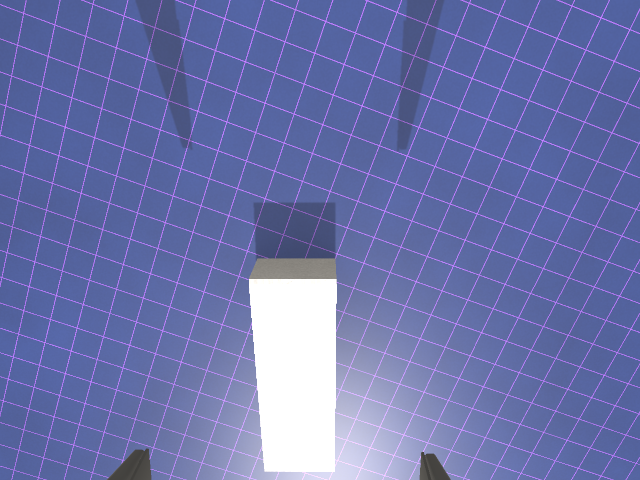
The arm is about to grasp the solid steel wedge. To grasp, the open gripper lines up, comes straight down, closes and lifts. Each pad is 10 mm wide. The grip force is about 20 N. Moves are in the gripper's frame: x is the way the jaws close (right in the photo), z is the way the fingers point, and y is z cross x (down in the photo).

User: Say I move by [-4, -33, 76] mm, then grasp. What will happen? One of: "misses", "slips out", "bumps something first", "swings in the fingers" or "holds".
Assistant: holds
